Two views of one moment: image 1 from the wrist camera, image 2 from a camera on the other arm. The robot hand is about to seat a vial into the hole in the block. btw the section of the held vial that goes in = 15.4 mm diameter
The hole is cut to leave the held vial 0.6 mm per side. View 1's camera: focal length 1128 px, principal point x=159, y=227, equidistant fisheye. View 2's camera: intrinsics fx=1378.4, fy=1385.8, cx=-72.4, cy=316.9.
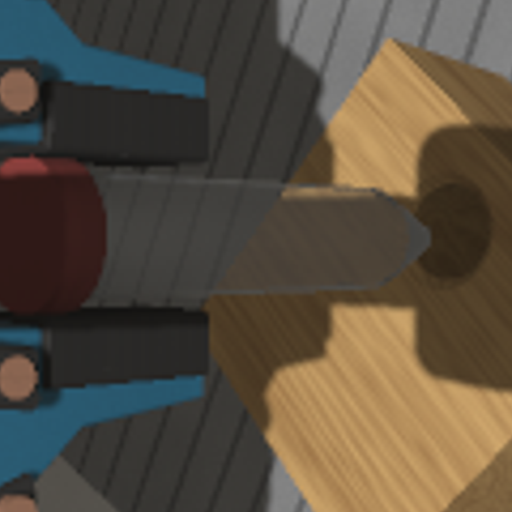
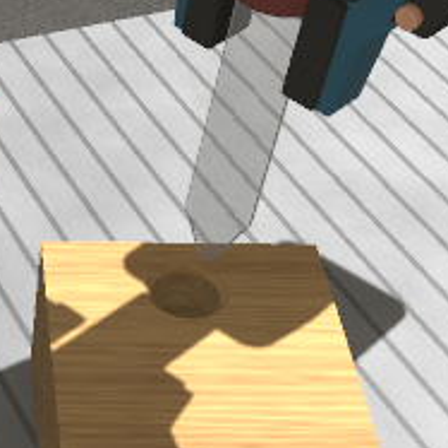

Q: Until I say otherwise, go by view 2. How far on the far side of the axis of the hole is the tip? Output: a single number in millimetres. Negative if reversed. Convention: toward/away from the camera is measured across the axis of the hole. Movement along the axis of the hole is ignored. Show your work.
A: View 2: tip at x=207, y=255, hole at x=186, y=289
View 1: tip at x=422, y=238, hole at x=443, y=231
Let g be the gap along the axis, d the offset away from view 2's camera, and s the offset to the right in view 2
s ≈ 3.2 mm
In view 2 it looks 8.5 mm out along the axis: 0.75 g + 0.66 d = 8.5
In view 1 it looks 3.3 mm out along the axis: 0.58 g - 0.64 d - 0.51 s = 3.3
Solving: g = 10.1 mm, d = 1.4 mm
Answer: 1.4

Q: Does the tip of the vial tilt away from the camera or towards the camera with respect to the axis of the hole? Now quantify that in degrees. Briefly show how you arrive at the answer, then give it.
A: If it were straight, the vial would be seen about 51° from end-on
It's seen about 48° from end-on
Its tail end leans 51 - 48 = 3° towards the camera, so its tip points away from the camera
Answer: away, 3 degrees

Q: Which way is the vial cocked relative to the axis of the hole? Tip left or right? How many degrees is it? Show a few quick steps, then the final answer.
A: Tip at x=207, y=255
50 mm back along its center line: x=255, y=79
If it were straight, that would be at x=243, y=72
The difference has a component of 12.3 px right
At about 4.91 px/mm, that's 12.3 / 4.91 = 2.5 mm
Its tail end leans asin(2.5 / 50) = 3° that way, so its tip points left
Answer: left, 3 degrees

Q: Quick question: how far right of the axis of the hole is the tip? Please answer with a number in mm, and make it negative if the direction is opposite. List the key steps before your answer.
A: Tip at x=207, y=255, hole at x=186, y=289
Gap along the axis ≈ 10.1 mm
Pushed straight in, it lands at x=200, y=288
Its miss has a component of 13.7 px right
Scale that way ≈ 4.28 px/mm
Offset = 13.7 / 4.28 = 3.2 mm
Answer: 3.2
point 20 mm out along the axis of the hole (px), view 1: x=371, y=222
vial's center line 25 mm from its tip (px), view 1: x=320, y=237
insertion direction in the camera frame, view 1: [0.76, 0.07, 0.65]
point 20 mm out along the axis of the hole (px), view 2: x=199, y=224
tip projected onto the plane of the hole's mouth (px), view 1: x=457, y=242
